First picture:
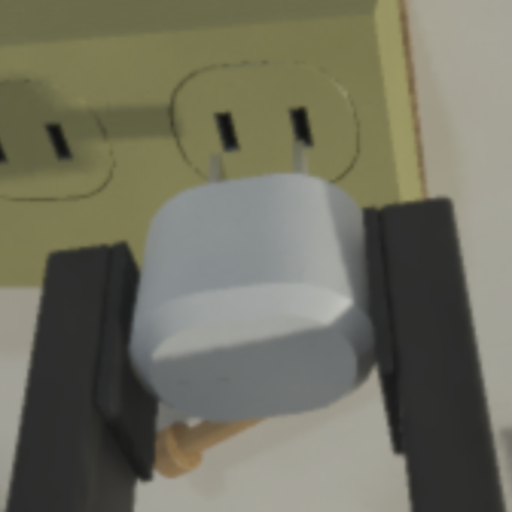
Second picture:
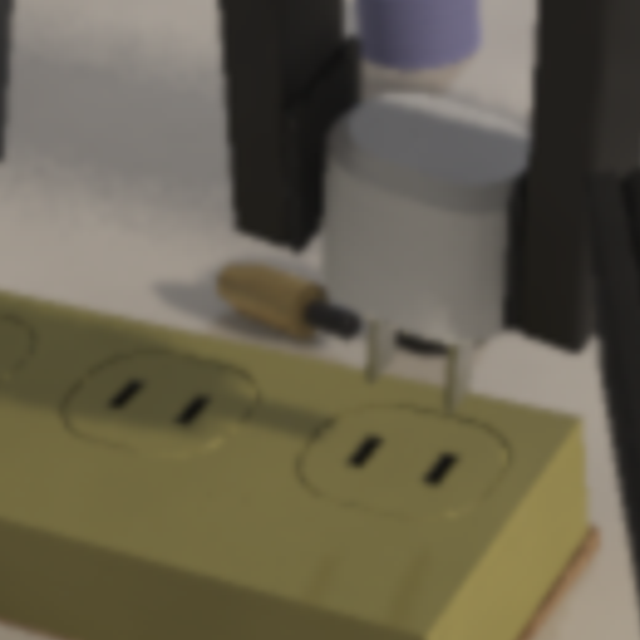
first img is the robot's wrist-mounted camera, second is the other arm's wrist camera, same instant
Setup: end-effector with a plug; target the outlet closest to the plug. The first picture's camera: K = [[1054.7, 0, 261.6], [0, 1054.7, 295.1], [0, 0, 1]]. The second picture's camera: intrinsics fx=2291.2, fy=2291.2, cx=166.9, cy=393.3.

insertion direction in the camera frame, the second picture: [0.15, 0.81, 0.57]
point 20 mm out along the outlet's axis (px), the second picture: (389, 351)
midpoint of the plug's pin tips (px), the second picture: (416, 386)
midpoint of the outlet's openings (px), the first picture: (263, 130)
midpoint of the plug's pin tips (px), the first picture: (260, 163)

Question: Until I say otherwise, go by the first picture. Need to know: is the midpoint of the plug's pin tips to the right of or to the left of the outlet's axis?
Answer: right
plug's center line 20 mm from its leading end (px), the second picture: (427, 279)

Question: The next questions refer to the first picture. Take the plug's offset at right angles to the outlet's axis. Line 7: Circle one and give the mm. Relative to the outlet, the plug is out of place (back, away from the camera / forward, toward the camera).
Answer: Forward, toward the camera, 3.2 mm

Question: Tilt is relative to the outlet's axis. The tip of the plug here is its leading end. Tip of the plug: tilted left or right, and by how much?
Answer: Left by 9.2°

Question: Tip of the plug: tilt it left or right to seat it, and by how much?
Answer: Right by 9.2°
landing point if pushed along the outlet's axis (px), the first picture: (275, 117)
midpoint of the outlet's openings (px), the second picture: (402, 459)
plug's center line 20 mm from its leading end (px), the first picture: (257, 245)
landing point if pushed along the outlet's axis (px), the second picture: (424, 454)
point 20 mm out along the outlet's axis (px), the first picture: (238, 206)

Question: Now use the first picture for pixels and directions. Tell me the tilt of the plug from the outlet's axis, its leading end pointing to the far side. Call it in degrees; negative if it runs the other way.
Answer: +4.6

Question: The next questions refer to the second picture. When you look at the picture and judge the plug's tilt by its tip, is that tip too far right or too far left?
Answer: The tip is too far left.

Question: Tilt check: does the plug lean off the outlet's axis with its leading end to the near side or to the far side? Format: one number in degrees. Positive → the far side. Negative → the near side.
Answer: +5.3

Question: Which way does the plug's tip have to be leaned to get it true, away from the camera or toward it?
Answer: Toward
